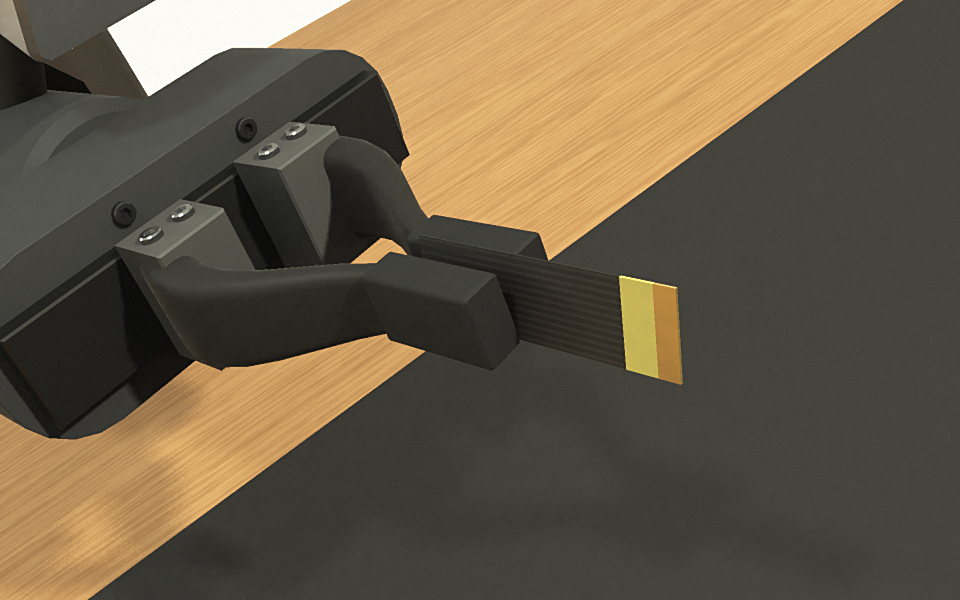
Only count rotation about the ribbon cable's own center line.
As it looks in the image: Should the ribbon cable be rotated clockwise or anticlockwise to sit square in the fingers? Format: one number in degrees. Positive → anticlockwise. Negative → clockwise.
16.1
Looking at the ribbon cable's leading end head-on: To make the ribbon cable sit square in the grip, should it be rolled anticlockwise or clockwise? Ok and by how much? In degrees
Anticlockwise, 16.1°
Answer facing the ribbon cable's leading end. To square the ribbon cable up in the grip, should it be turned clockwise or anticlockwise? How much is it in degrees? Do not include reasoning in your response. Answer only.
Anticlockwise, 16.1°
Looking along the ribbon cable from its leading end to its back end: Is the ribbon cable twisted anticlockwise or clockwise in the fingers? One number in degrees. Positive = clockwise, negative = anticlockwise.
16.1
